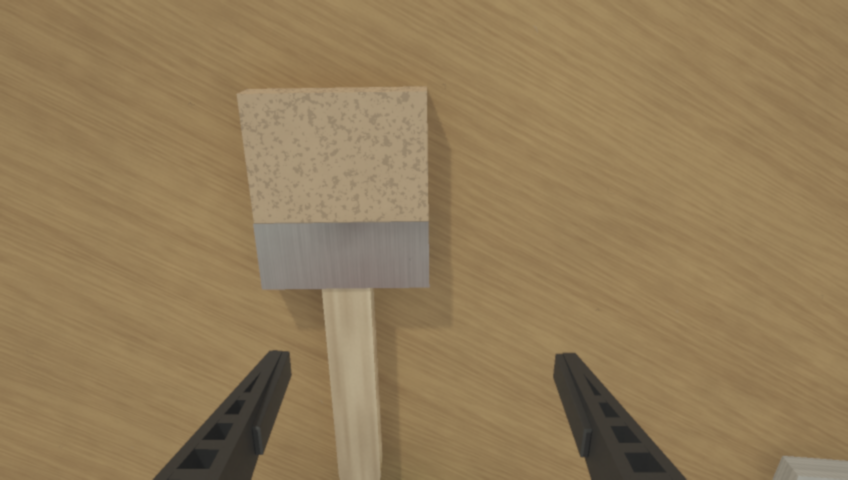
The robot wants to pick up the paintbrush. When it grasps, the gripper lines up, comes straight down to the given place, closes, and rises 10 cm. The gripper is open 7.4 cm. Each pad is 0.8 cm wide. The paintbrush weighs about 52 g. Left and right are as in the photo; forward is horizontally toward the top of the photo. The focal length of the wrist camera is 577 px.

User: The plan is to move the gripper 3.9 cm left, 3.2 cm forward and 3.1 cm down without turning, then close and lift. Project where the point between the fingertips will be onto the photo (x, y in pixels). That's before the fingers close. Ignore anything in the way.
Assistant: (296, 218)

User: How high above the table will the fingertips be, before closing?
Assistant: 3.7 cm

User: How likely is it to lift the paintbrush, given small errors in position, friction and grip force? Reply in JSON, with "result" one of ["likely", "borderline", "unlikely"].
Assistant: {"result": "unlikely"}

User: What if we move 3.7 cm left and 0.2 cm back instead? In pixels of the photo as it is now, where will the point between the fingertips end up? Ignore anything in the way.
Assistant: (290, 371)

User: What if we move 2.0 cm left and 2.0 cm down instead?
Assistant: (358, 327)

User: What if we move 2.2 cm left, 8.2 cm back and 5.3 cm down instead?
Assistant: (370, 456)

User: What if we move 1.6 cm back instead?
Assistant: (422, 411)

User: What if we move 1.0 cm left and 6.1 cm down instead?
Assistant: (397, 271)

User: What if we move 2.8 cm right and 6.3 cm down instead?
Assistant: (496, 269)

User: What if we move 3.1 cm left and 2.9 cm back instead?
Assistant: (318, 445)
